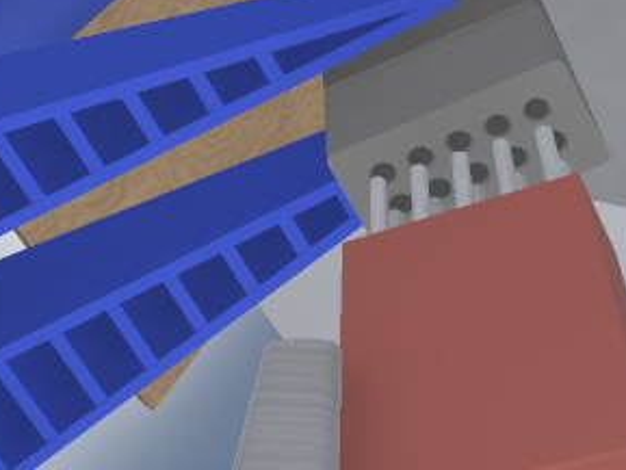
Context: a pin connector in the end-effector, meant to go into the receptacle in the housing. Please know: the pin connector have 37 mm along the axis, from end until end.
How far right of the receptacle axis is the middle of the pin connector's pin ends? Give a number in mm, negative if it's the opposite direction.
-0.5
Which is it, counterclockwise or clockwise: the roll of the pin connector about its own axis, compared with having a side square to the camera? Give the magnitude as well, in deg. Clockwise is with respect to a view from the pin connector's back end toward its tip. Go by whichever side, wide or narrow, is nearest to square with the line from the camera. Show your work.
Across its tip, its midline runs from (379, 202) to (559, 147)
Square to the camera, that would run from (372, 181) to (565, 168)
So it's rolled about 16° counterclockwise
Final answer: counterclockwise, 16 degrees
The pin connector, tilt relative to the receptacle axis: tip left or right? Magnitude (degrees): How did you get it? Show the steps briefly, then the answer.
Tip at (467, 175)
30 mm back along its center line: (503, 440)
If it were straight, that would be at (529, 432)
The difference has a component of 27.1 px left
At about 11.63 px/mm, that's 27.1 / 11.63 = 2.3 mm
Its back end leans asin(2.3 / 30) = 4° that way, so its tip points right
Final answer: right, 4 degrees
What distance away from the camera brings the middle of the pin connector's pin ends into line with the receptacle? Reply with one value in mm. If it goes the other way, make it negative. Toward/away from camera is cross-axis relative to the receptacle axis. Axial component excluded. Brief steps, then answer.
Tip at (467, 175), receptacle at (468, 159)
Gap along the axis ≈ 4.7 mm
Pushed straight in, it lands at (461, 146)
Its miss has a component of 13.7 px closer to the camera
Scale that way ≈ 6.99 px/mm
Offset = 13.7 / 6.99 = 2.0 mm
Final answer: 2.0
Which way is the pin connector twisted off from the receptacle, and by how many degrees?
Clockwise, 2°
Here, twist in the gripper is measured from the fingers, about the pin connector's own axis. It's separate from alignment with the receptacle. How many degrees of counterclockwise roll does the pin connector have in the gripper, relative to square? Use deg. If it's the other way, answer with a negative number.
23
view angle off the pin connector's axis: 43 degrees
